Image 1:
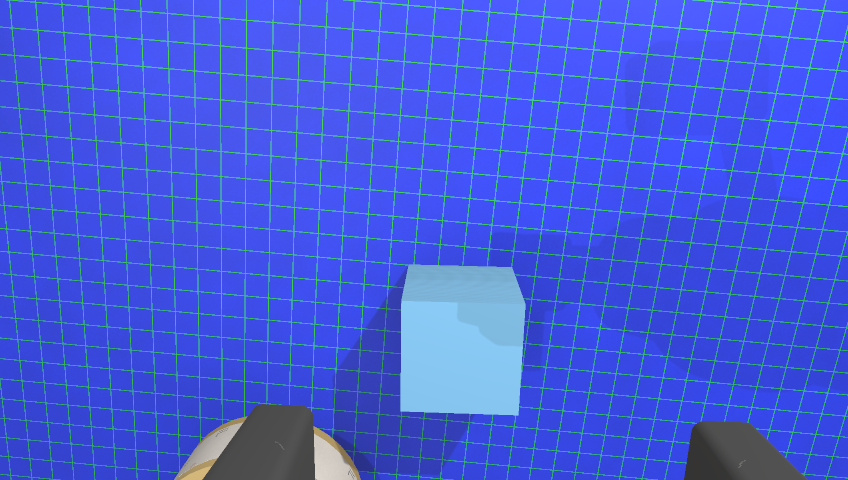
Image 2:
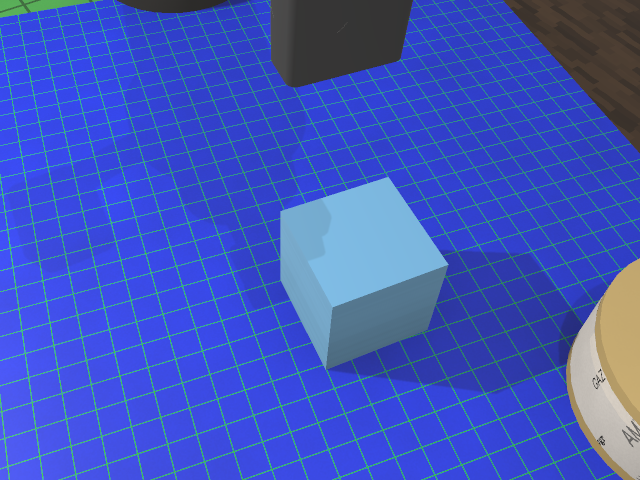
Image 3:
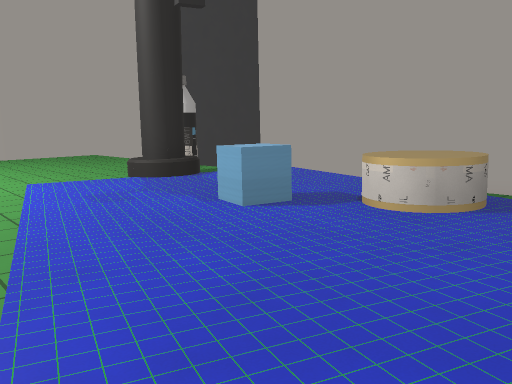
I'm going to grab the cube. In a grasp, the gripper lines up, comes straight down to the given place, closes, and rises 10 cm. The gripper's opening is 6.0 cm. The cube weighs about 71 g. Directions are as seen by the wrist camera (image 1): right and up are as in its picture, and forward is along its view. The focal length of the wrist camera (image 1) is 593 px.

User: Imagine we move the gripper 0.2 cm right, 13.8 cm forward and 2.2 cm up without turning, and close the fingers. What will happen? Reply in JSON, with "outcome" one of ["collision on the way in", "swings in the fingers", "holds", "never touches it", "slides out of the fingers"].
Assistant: {"outcome": "holds"}

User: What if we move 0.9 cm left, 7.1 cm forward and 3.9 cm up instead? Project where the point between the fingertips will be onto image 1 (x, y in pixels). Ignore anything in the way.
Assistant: [432, 237]

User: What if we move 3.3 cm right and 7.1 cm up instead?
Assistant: [697, 41]

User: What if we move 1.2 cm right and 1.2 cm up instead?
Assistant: [569, 402]

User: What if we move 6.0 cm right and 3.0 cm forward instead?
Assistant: [760, 419]

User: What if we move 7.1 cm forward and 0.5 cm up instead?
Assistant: [466, 357]
